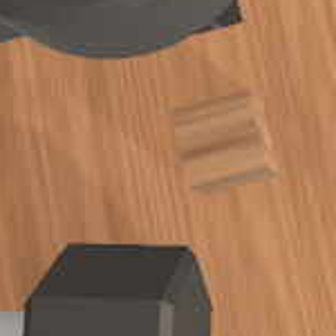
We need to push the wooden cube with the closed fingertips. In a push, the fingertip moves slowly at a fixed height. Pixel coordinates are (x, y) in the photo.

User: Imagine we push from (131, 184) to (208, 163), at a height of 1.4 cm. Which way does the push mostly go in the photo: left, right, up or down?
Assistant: right

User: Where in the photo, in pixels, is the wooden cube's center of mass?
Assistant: (226, 143)

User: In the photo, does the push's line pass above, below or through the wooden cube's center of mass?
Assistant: Below it

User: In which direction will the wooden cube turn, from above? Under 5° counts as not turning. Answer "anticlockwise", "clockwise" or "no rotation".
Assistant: anticlockwise
